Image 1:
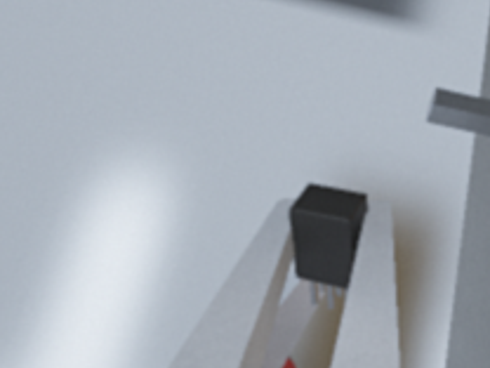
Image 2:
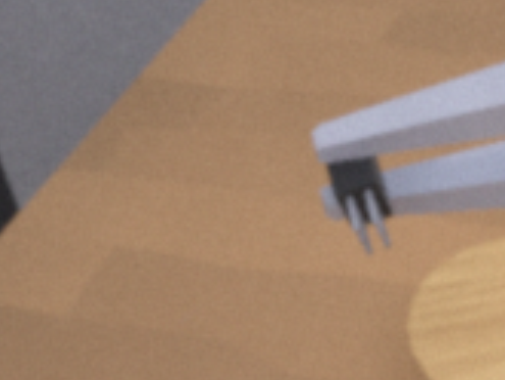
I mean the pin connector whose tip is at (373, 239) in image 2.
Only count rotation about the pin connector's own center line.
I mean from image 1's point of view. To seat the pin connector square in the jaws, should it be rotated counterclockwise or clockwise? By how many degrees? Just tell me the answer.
14 degrees counterclockwise
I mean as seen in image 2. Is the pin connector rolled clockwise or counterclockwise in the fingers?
Counterclockwise
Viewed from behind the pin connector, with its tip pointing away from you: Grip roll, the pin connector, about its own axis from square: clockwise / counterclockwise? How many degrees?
14 degrees clockwise
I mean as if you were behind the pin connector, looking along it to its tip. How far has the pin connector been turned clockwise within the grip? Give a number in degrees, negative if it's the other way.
14
